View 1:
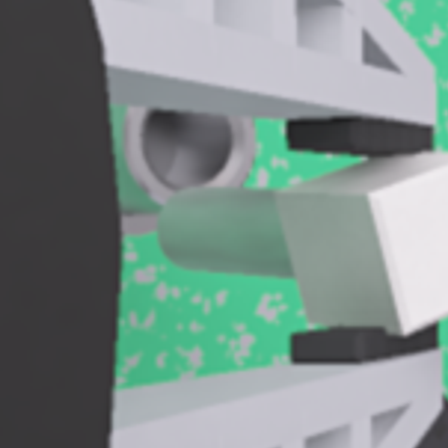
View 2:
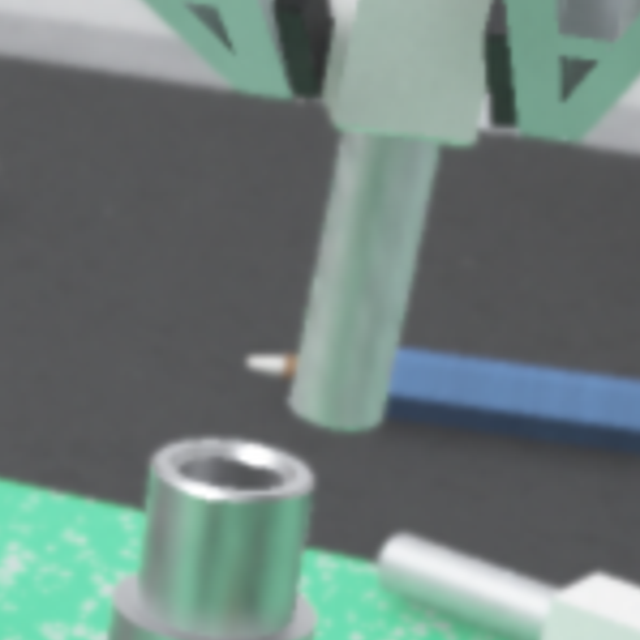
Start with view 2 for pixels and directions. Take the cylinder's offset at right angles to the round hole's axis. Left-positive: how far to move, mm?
7.7 mm
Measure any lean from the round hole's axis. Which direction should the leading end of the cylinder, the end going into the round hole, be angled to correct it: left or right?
right
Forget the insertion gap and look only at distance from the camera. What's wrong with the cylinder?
Too close to the camera.
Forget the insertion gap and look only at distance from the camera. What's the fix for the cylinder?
Move it away from the camera.
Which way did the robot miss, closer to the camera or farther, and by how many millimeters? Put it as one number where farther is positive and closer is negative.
-5.8 mm
